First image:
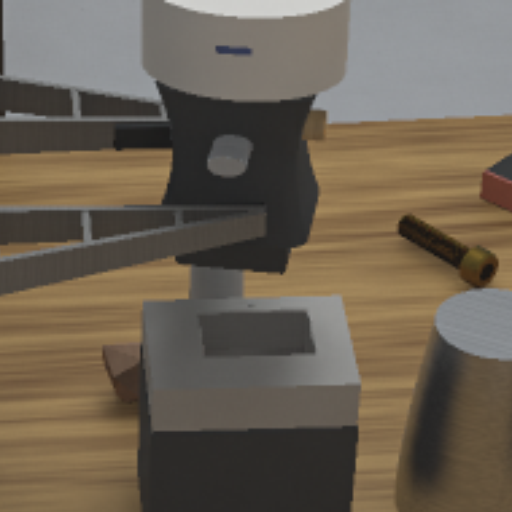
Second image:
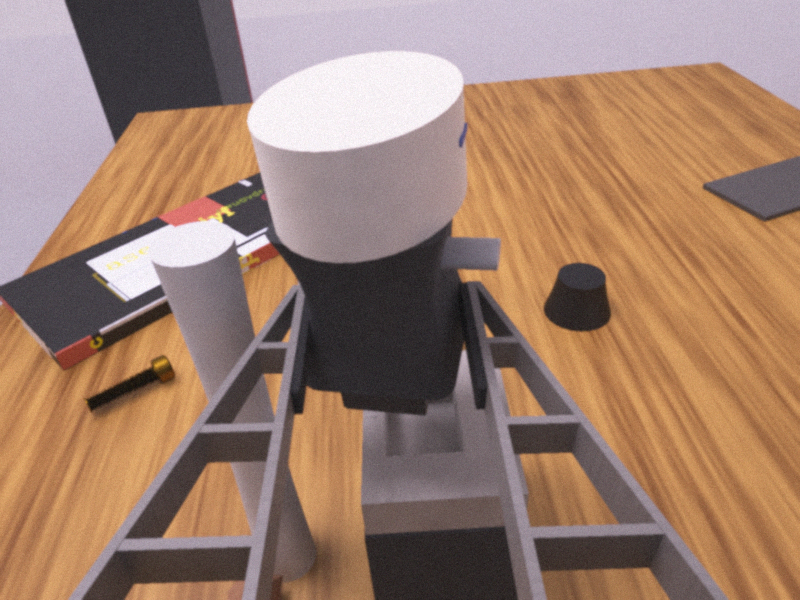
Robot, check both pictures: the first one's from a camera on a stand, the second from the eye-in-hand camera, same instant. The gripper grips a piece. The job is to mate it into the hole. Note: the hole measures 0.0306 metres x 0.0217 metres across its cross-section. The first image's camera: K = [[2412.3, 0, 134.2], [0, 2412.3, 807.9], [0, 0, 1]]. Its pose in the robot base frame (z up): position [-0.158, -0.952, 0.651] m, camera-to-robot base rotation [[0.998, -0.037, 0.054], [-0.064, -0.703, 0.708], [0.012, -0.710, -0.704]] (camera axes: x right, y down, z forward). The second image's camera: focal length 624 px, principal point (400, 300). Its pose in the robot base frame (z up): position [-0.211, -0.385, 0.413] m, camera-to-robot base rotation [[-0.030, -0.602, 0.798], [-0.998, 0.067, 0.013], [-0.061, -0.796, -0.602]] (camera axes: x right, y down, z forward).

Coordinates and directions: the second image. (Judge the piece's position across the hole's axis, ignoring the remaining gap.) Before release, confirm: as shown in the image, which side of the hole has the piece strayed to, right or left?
Left
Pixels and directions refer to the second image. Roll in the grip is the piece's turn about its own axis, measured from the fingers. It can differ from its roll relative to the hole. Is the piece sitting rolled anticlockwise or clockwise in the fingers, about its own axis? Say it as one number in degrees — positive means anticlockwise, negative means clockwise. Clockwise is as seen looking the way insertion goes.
-14
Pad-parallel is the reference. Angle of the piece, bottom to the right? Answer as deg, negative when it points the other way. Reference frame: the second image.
6
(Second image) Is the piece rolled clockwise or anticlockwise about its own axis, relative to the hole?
clockwise
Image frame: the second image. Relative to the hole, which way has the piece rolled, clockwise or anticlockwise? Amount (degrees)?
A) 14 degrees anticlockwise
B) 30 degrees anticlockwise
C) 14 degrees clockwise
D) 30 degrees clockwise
C
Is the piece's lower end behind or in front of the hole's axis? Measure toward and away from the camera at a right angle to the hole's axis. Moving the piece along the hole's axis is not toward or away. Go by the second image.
in front
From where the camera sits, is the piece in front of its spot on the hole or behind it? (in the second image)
in front
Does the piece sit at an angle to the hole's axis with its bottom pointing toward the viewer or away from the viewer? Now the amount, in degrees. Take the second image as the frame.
0 degrees
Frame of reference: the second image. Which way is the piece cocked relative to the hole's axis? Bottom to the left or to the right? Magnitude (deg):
right, 2 degrees
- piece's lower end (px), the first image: (235, 250)
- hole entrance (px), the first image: (256, 332)
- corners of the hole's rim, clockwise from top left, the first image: (198, 312), (306, 309), (315, 353), (204, 356)
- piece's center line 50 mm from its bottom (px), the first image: (242, 78)
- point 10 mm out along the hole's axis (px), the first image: (257, 301)
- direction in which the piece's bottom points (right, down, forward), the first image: [-0.01, 0.74, 0.67]
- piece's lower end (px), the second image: (397, 372)
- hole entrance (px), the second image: (421, 412)
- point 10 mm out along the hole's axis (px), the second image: (419, 388)
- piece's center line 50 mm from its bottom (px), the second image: (374, 208)
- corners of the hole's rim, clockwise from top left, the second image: (384, 378), (452, 374), (463, 450), (385, 455)
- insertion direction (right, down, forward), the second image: [0.06, 0.80, 0.60]
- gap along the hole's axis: 22.6 mm
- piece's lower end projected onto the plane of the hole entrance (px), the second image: (402, 429)
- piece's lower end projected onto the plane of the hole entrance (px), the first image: (232, 321)
